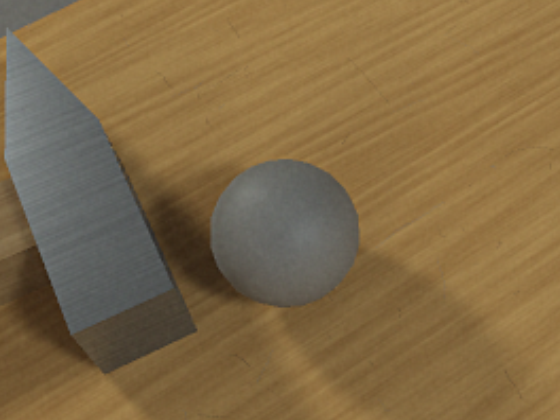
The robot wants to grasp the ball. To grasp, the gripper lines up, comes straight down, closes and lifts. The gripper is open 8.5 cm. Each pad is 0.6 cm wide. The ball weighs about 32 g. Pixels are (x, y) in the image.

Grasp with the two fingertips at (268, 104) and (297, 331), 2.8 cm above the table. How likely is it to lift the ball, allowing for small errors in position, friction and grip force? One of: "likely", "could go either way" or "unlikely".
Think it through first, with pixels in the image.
Way in: clear.
The fingers overlap it by 1.9 cm from their tips.
Width at the pads: 4.5 cm
Once gripped, the pads press on it about 10° from head-on.
Weight: about 32 g
Center of mass: (285, 233), 0.0 cm horizontally from the middle of where it's gripped
The pads can hold that.
Answer: likely
